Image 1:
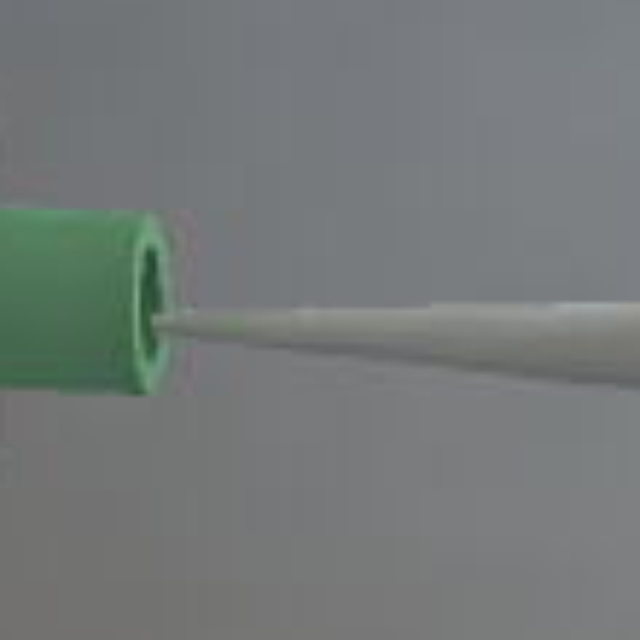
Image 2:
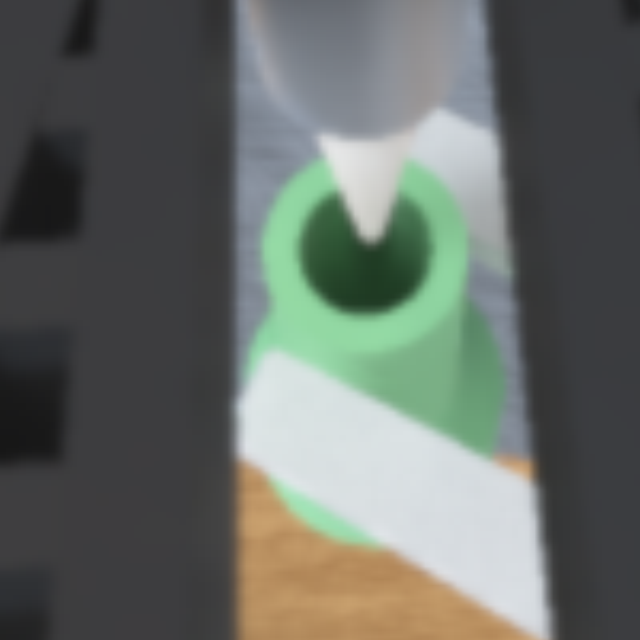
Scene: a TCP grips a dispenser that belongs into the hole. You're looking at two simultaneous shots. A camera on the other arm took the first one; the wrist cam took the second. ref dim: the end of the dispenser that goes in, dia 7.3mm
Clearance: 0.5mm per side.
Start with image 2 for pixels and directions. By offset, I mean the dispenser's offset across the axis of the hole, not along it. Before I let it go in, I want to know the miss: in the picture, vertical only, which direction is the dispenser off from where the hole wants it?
Up
